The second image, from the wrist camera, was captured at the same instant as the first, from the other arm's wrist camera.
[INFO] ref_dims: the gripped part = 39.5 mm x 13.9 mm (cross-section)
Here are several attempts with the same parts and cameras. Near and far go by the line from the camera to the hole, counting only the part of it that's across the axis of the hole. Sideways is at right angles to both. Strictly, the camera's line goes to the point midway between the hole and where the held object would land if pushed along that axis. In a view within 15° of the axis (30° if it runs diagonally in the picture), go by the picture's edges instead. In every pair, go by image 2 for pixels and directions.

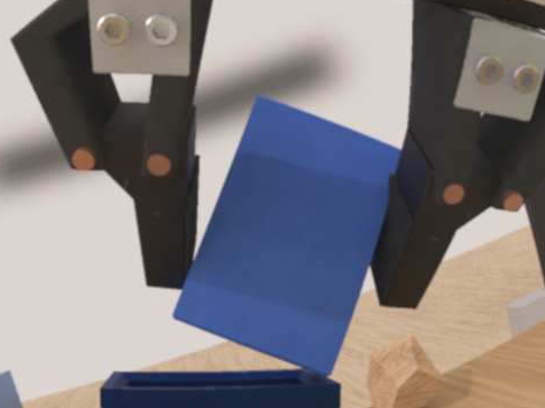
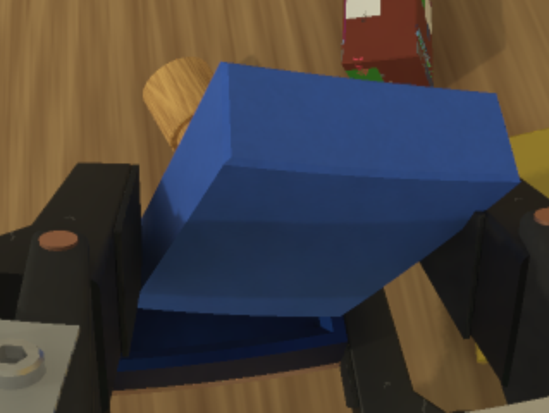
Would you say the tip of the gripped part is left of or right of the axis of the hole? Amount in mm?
Right, 7.6 mm
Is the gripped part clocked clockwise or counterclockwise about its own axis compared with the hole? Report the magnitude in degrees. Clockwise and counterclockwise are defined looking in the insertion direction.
Clockwise, 6 deg
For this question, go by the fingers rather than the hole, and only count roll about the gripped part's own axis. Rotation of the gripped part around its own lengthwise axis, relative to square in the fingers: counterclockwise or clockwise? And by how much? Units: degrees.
0 deg
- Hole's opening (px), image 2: x=199, y=297

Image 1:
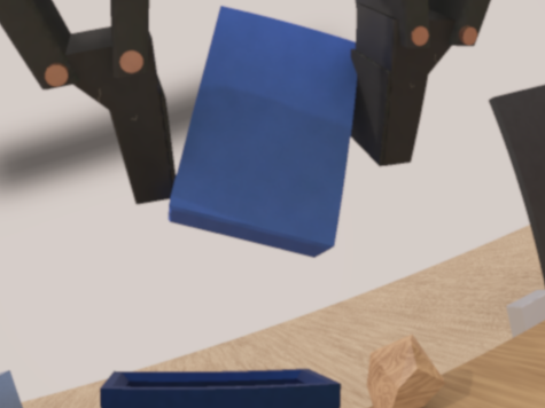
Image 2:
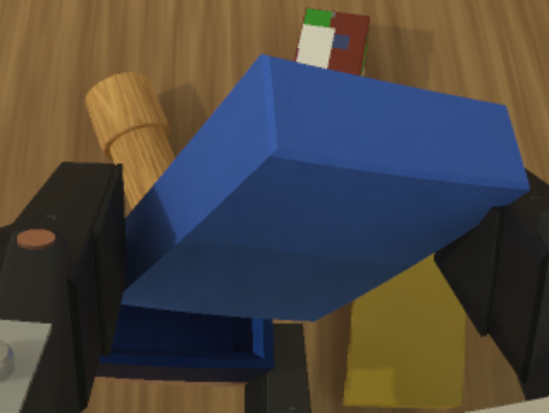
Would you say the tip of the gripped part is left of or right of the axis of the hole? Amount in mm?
Right, 7.2 mm
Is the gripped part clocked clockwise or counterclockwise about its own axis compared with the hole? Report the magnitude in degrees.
0 deg
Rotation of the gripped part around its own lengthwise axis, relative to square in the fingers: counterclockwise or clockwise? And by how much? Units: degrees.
Counterclockwise, 1 deg
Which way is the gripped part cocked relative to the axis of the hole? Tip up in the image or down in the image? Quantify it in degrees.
Down, 4 deg
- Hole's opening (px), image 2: x=157, y=309

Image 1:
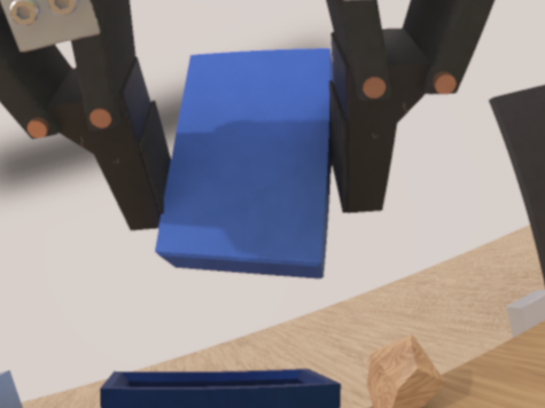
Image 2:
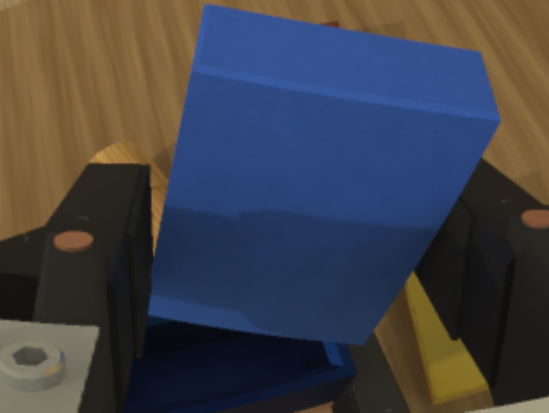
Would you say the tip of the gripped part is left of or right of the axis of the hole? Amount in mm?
Right, 5.1 mm
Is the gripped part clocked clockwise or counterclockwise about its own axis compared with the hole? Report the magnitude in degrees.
Clockwise, 21 deg
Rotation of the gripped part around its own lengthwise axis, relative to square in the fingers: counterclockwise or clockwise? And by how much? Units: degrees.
Clockwise, 6 deg
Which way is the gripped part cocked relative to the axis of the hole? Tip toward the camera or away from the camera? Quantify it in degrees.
Toward, 11 deg
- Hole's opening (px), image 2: x=219, y=349

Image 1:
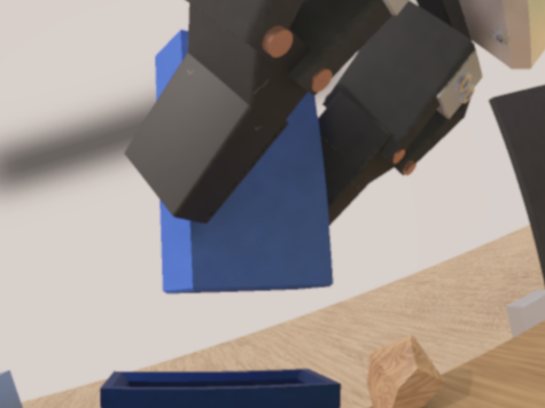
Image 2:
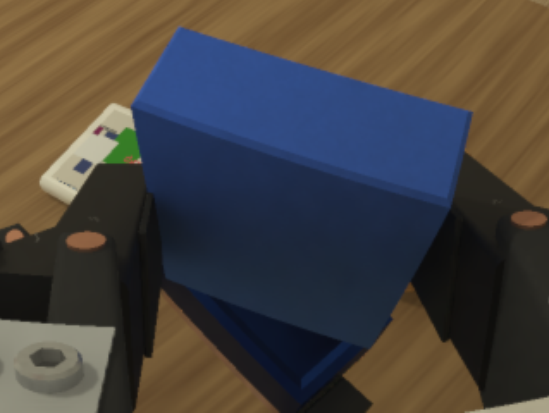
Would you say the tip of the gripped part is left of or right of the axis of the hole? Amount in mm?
Right, 3.6 mm
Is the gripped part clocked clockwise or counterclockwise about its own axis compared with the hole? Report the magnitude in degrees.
Counterclockwise, 26 deg
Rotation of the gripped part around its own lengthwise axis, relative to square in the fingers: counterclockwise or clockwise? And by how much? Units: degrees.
Clockwise, 24 deg
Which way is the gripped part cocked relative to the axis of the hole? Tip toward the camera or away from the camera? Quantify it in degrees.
Toward, 2 deg
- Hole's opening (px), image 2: x=262, y=278

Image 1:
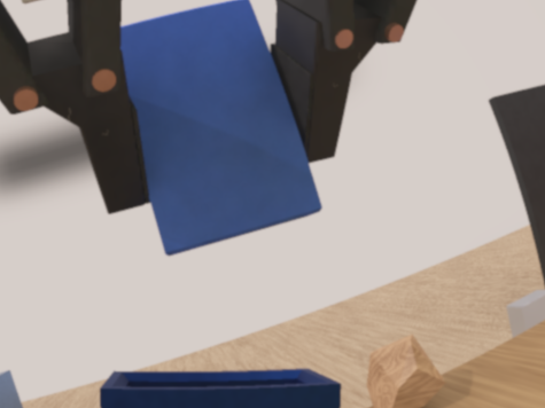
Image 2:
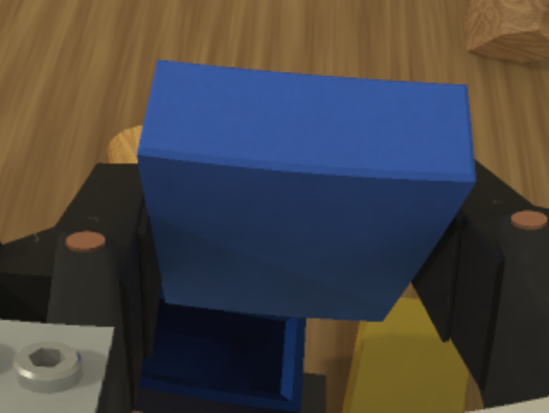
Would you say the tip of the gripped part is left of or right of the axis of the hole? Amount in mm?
Right, 6.9 mm
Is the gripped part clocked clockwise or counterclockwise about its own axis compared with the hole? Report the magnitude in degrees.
Clockwise, 1 deg
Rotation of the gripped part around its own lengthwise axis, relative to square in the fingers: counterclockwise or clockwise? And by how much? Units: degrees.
Clockwise, 8 deg
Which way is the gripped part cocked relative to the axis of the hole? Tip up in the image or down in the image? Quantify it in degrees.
Up, 2 deg
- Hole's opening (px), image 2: x=192, y=339
